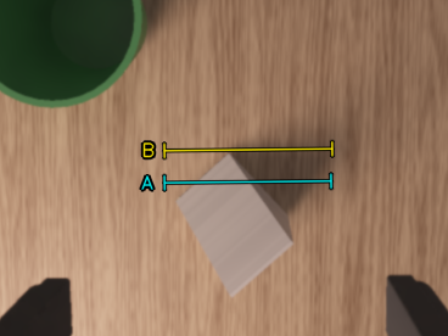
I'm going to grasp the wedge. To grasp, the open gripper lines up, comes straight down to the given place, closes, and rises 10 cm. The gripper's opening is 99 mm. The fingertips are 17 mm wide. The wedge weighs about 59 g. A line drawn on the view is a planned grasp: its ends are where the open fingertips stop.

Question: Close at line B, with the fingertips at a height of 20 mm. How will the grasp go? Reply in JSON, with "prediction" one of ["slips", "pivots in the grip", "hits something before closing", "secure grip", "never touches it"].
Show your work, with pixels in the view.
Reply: Open fingertips: (164, 150) and (332, 148)
Way in: clear.
Between the pads: nothing. They close 14 mm to the side of it.
Answer: {"prediction": "never touches it"}
